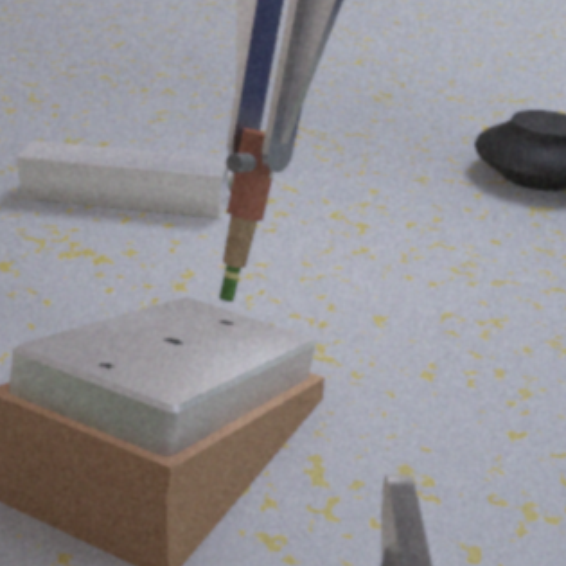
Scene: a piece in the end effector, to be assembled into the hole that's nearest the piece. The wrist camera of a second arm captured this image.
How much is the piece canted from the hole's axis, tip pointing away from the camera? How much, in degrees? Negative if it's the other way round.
1
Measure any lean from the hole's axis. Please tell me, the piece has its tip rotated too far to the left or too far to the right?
Too far to the left.
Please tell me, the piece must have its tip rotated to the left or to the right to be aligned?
To the right.
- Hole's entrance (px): (226, 322)
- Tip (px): (226, 299)
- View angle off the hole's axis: 73 degrees
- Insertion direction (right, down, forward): [-0.19, 0.94, 0.28]
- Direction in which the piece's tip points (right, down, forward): [-0.23, 0.93, 0.29]
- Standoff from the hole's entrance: 7 mm
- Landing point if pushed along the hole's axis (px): (222, 320)
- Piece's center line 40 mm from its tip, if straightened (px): (250, 164)
